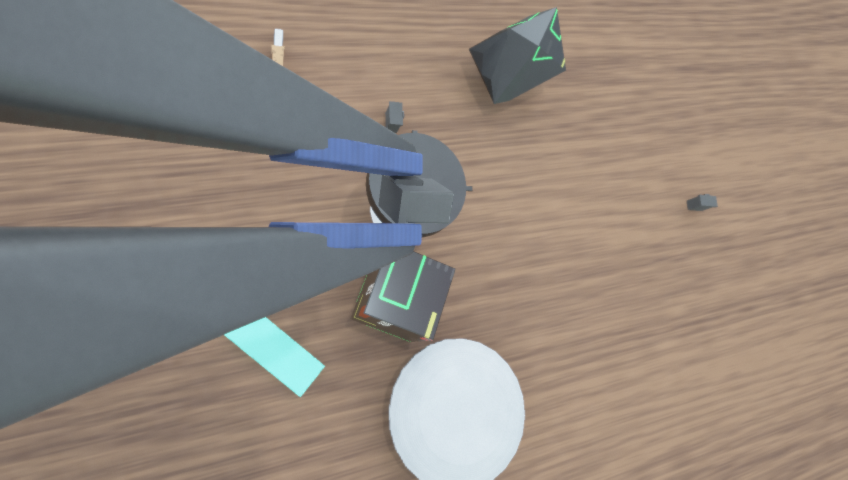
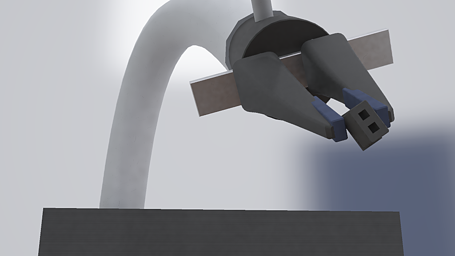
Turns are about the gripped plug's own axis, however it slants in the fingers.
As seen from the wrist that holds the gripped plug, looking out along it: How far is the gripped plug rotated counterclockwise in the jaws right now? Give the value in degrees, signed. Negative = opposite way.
-19
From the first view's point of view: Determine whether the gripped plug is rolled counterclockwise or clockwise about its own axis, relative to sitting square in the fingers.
Clockwise
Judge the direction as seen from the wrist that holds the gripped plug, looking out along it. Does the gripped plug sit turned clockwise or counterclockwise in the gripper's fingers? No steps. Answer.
Clockwise
